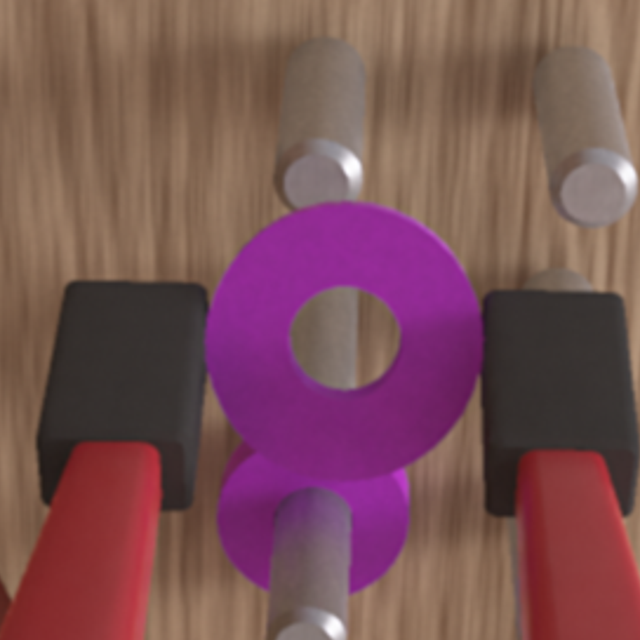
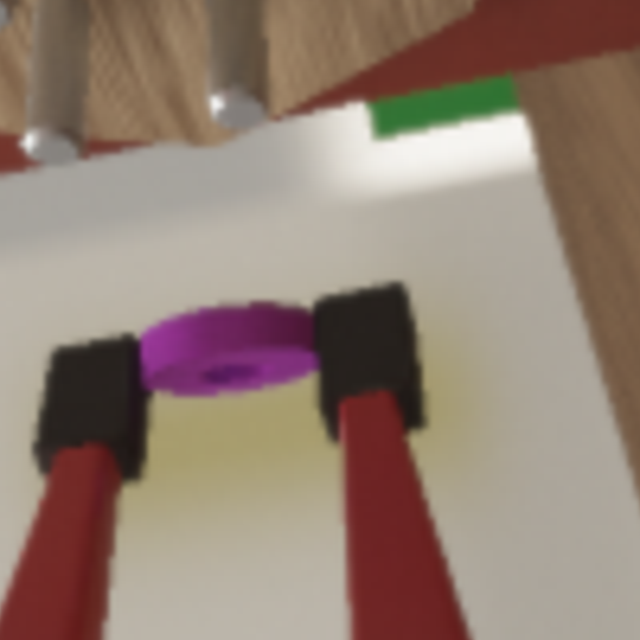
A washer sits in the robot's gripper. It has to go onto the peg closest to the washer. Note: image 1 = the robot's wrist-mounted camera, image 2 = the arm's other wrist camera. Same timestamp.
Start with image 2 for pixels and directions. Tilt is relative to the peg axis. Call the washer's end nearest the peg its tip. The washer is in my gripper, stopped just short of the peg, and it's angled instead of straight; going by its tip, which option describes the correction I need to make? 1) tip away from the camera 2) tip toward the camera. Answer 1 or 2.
1

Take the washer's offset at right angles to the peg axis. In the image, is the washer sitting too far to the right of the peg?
No

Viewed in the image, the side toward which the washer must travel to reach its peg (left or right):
Right

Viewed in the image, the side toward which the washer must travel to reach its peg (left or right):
Right

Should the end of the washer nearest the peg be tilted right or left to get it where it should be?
right

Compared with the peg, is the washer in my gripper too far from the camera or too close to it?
It's too far from the camera.

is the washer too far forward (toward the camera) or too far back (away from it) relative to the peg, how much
too far back, 2.5 mm

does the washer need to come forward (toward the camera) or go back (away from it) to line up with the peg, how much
forward, 2.5 mm
